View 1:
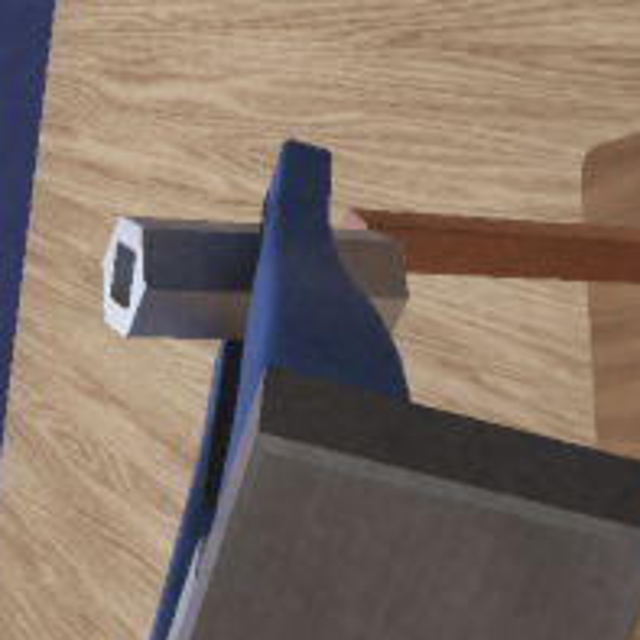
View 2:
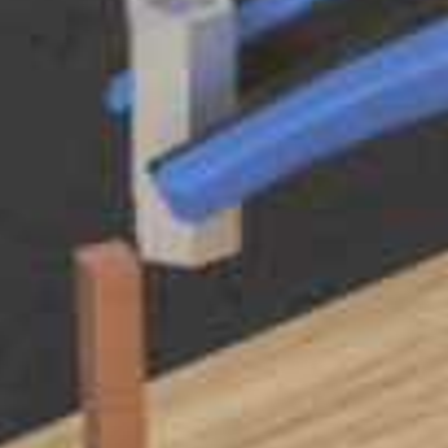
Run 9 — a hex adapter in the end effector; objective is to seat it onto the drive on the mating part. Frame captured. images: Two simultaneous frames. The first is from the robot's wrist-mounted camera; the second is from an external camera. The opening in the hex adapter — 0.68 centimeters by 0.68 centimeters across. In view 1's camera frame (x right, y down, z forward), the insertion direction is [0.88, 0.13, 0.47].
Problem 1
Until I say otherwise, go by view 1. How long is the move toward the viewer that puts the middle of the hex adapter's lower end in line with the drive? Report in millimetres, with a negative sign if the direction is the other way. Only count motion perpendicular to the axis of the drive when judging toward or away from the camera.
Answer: -8.7
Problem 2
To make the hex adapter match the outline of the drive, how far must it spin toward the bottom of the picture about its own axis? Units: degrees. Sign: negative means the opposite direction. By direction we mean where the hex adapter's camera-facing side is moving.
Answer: 12
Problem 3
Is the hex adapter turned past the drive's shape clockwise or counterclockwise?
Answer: counterclockwise
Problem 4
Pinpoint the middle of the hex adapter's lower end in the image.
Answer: (382, 285)
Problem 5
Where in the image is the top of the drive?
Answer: (351, 239)
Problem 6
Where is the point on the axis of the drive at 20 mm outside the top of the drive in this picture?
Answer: (208, 231)
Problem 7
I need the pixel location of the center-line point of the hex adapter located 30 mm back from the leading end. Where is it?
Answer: (152, 276)
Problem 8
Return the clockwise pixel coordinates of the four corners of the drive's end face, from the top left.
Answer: (347, 206), (368, 225), (356, 272), (336, 252)
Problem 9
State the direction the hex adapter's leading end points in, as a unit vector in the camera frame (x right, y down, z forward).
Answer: [0.88, 0.13, 0.47]
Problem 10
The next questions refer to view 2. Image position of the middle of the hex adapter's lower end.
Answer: (188, 242)
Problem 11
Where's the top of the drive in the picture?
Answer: (107, 255)
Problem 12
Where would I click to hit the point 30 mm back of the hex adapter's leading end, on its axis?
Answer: (181, 27)
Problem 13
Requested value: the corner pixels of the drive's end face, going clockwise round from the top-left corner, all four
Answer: (74, 250), (120, 239), (141, 260), (94, 271)
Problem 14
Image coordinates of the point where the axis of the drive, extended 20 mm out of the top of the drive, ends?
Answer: (101, 112)
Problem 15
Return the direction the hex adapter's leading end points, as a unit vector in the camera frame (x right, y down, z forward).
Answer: [0.01, 0.93, 0.37]
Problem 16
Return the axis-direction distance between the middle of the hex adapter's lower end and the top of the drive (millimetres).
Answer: 0.2 mm
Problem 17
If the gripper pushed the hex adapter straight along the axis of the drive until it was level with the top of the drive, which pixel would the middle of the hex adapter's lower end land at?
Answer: (188, 243)
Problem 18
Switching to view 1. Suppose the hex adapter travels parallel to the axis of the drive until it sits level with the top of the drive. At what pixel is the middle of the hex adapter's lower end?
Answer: (383, 285)
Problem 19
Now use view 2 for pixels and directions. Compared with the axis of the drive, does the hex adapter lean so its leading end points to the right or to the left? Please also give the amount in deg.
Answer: 0°
